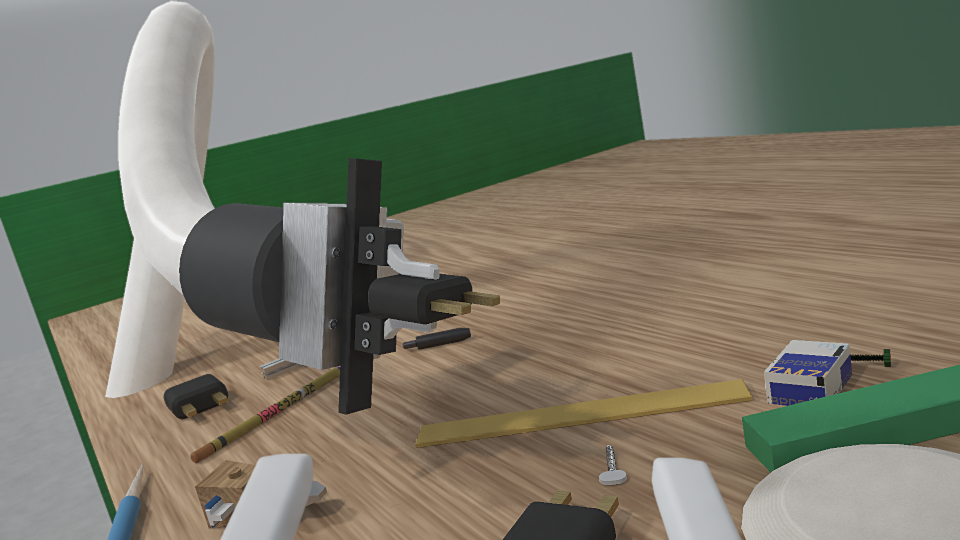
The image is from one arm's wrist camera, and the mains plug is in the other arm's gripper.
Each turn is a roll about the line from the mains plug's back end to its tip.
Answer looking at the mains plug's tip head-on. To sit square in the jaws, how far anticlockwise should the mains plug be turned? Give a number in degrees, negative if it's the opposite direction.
-4.6
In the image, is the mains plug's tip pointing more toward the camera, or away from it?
Toward
